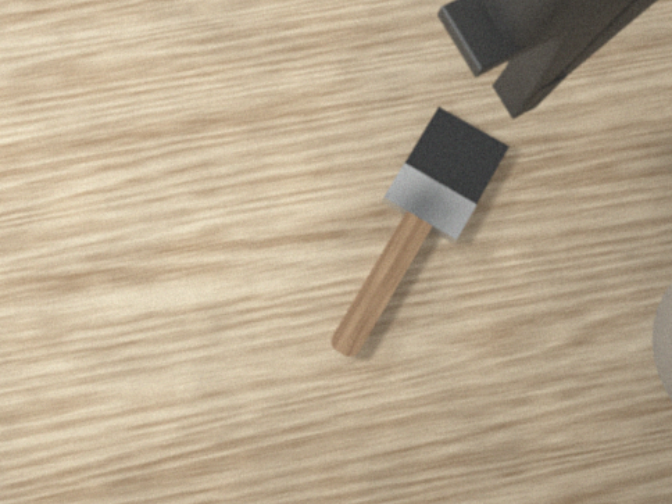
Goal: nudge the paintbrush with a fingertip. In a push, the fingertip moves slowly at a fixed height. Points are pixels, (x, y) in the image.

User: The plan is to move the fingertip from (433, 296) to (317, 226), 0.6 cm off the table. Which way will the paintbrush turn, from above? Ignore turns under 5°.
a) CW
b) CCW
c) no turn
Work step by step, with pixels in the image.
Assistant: In the image, it goes mostly left.
The center of mass is at (421, 213).
The push's line passes below the center of mass.
Pushing left, below the center of mass, turns it clockwise.
Answer: a
